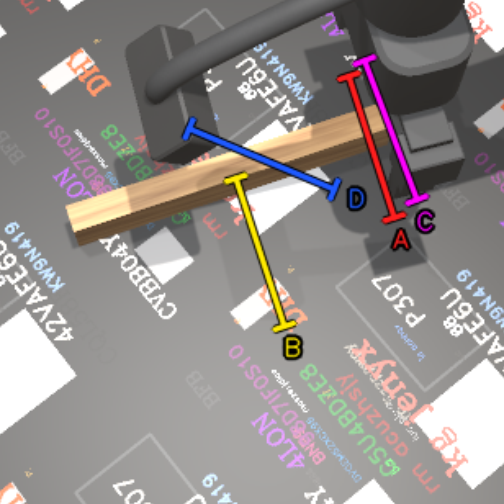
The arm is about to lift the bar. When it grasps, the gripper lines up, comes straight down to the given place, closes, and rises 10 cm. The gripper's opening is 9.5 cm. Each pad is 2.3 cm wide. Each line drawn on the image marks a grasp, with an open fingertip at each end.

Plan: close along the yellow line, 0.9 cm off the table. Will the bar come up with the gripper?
No
